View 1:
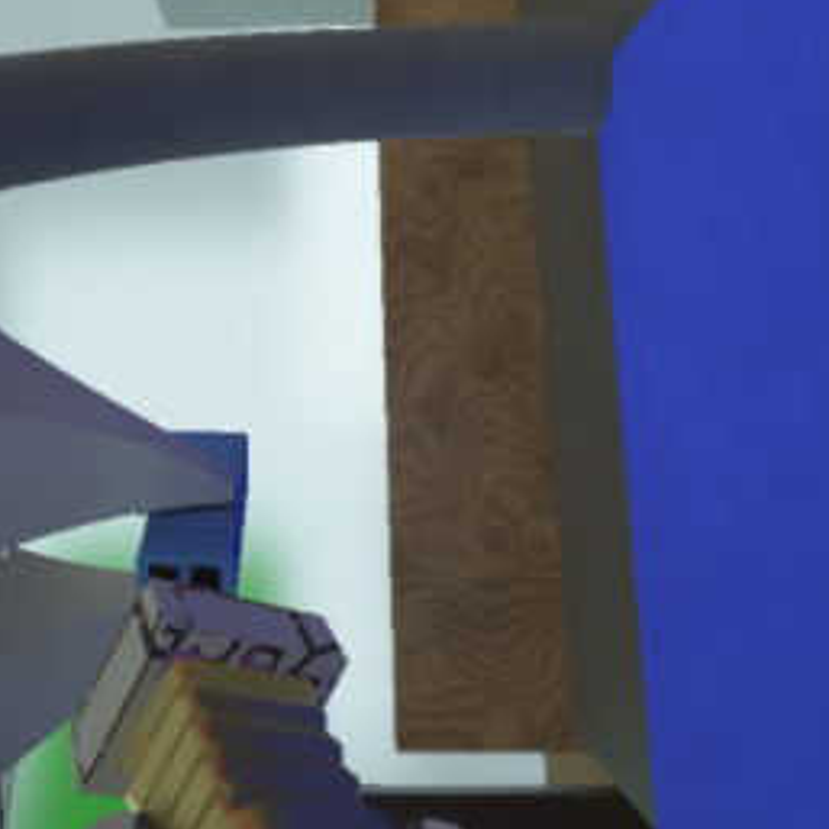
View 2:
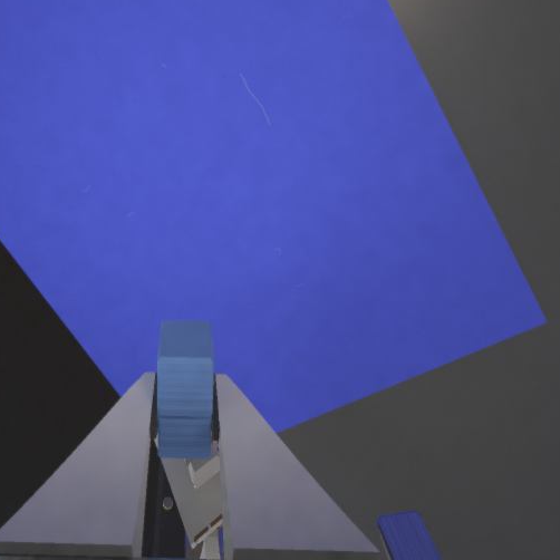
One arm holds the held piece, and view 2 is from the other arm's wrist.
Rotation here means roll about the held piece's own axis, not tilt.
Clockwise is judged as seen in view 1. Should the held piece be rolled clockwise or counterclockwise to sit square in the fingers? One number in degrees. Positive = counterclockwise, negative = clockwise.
27
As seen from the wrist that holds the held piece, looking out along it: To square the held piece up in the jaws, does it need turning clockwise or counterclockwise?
Counterclockwise
